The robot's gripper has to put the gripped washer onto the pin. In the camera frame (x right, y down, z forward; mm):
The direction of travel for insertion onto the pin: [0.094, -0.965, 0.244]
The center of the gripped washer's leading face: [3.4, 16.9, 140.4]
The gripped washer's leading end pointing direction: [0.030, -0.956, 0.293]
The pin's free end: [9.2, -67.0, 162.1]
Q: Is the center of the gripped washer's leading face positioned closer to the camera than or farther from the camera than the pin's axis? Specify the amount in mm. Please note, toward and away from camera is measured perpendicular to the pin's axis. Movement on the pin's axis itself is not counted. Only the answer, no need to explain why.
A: 0.5 mm closer

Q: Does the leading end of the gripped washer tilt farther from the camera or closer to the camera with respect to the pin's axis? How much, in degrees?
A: 3° farther

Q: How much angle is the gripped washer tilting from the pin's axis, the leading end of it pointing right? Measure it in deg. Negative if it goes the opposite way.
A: -4

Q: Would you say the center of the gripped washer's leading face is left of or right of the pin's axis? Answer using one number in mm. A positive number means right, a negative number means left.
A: +2.4
